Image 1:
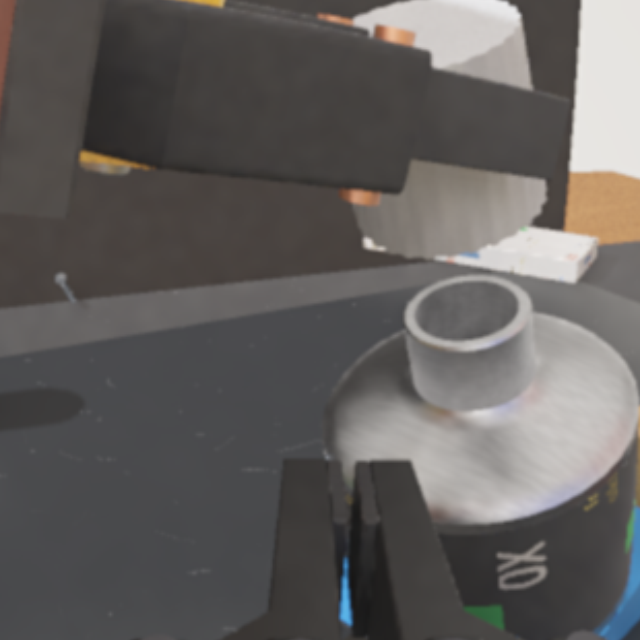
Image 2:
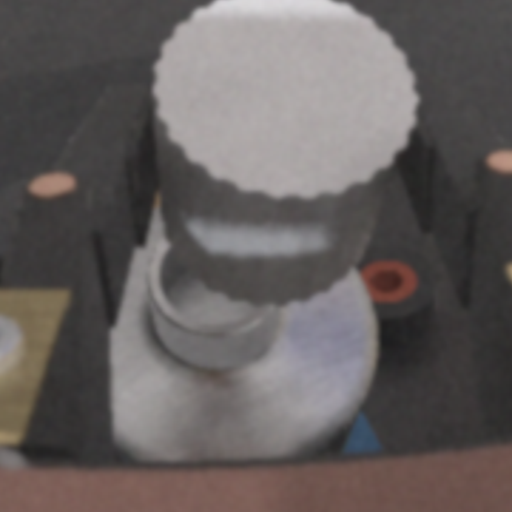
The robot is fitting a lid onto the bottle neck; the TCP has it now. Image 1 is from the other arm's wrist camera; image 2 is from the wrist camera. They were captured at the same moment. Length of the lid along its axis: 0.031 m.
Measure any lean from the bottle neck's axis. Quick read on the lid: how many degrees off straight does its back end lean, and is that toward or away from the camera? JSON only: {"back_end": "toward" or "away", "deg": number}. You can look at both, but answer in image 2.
{"back_end": "toward", "deg": 4}
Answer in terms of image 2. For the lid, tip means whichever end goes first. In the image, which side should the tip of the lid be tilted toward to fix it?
Right
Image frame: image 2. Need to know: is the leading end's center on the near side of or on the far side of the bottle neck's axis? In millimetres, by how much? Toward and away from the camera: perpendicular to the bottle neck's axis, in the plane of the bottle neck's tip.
near side, 4.5 mm
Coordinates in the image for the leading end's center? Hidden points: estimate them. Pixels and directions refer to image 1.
(451, 202)
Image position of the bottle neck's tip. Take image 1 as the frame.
(466, 309)
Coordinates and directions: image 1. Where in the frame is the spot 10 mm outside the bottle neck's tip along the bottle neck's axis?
(460, 266)
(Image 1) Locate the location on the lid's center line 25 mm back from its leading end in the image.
(423, 68)
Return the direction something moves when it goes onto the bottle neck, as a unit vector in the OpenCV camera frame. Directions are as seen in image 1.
[0.22, 0.83, 0.51]
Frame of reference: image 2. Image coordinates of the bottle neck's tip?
(214, 273)
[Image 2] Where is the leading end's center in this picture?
(266, 209)
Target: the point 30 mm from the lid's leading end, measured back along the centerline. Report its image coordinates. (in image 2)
(286, 89)
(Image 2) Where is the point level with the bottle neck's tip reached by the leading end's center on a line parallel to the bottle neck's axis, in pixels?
(261, 295)
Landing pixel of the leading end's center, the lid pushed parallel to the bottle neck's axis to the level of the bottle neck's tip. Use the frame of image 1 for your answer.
(470, 338)
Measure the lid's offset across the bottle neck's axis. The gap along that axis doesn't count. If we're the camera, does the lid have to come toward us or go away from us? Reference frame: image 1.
away from us
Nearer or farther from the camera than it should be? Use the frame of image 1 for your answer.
nearer
